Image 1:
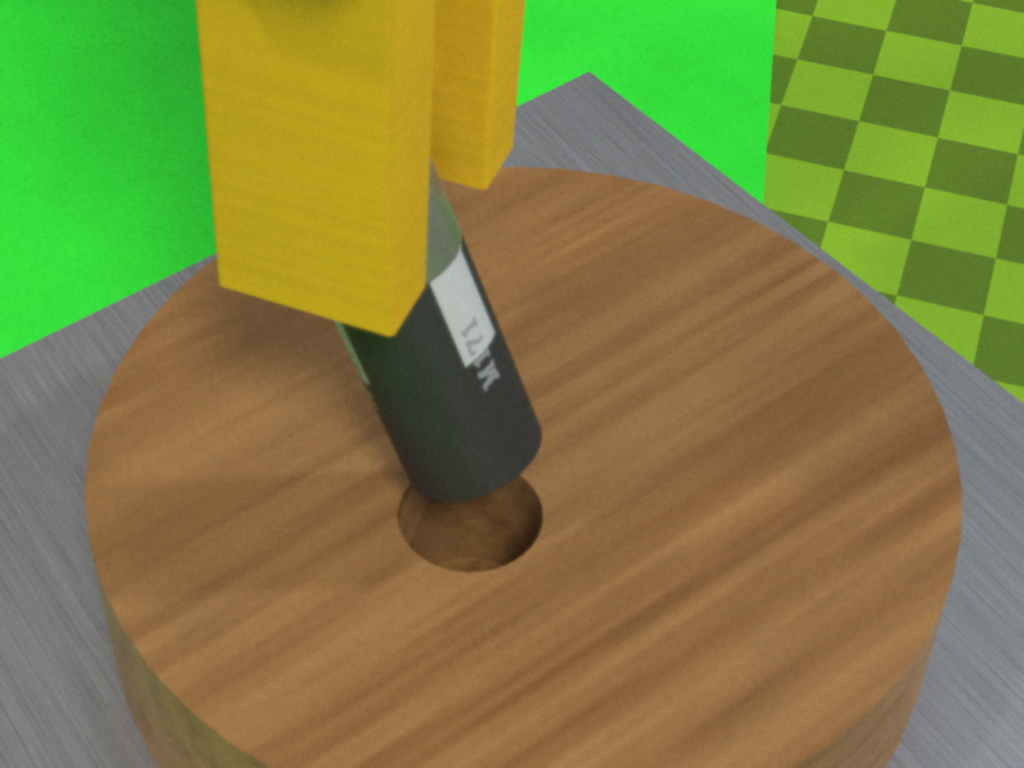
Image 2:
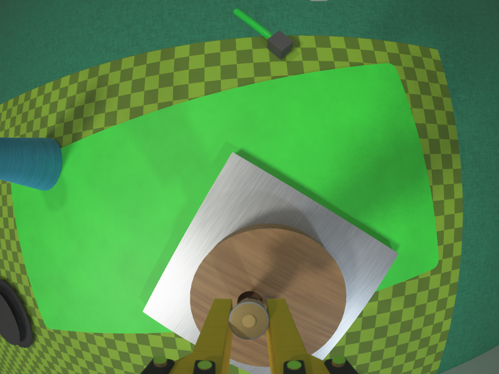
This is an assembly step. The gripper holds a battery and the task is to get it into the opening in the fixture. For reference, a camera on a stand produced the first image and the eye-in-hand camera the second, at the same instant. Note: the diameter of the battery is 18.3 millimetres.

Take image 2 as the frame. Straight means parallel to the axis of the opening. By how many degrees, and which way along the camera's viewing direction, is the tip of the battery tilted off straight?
22° away from the camera

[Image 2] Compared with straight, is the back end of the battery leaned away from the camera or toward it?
Toward the camera
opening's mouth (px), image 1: (470, 514)
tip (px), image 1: (475, 454)
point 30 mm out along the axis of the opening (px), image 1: (471, 356)
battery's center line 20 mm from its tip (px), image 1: (422, 334)
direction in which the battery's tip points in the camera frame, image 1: [0.31, 0.76, 0.57]
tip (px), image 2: (251, 309)
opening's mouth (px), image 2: (250, 302)
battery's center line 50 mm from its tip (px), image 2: (249, 317)
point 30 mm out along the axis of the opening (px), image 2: (247, 322)
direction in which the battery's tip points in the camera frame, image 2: [0.02, 0.38, 0.92]
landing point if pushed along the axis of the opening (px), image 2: (251, 303)
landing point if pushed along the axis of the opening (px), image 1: (474, 507)
